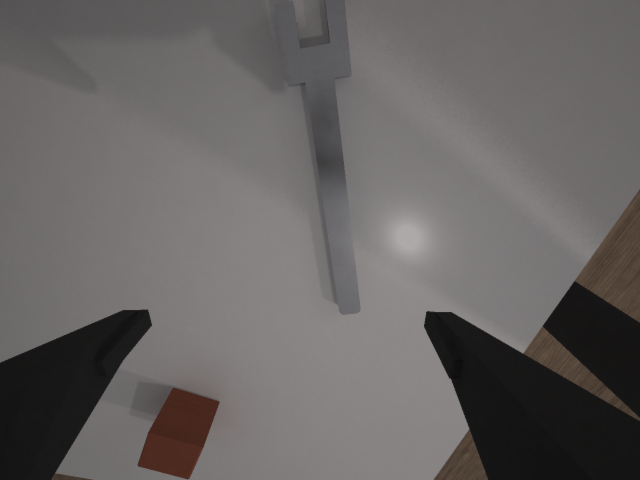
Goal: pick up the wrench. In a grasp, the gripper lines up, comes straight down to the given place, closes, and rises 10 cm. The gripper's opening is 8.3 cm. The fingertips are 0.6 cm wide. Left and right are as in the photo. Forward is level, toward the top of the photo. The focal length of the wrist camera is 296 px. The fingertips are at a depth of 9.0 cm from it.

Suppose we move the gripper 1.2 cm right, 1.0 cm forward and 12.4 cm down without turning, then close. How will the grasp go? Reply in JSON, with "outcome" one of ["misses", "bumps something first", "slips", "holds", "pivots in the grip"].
{"outcome": "holds"}
